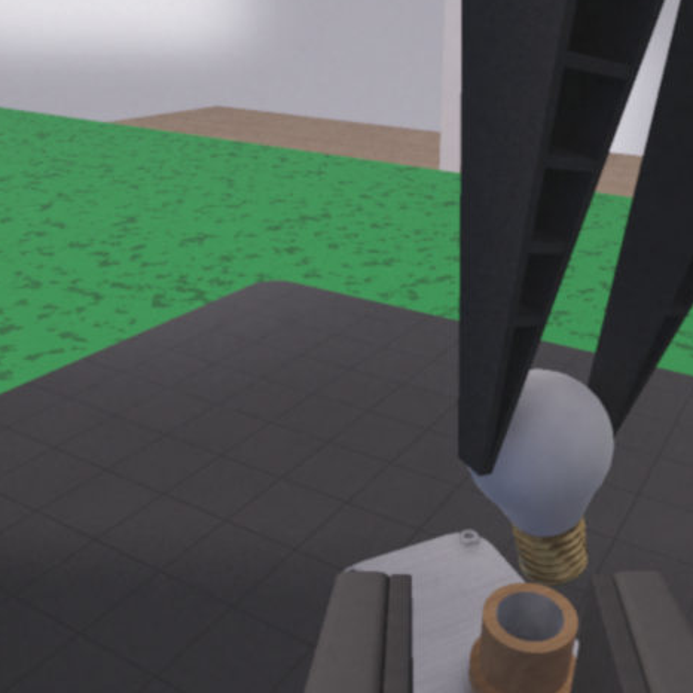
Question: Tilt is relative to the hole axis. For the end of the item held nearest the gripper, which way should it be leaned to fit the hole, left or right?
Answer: right

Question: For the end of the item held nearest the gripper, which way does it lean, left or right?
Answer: left

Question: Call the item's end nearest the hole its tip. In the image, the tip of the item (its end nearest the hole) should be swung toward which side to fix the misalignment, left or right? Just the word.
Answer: left

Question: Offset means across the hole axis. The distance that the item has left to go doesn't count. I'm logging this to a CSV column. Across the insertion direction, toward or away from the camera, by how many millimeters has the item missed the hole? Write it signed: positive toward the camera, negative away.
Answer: 2.7

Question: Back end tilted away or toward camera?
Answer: toward

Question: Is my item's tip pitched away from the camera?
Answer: Yes.

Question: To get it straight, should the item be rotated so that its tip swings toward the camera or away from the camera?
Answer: Toward the camera

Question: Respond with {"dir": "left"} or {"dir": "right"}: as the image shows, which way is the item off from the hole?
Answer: {"dir": "right"}

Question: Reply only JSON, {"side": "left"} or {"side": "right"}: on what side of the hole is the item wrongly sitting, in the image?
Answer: {"side": "right"}
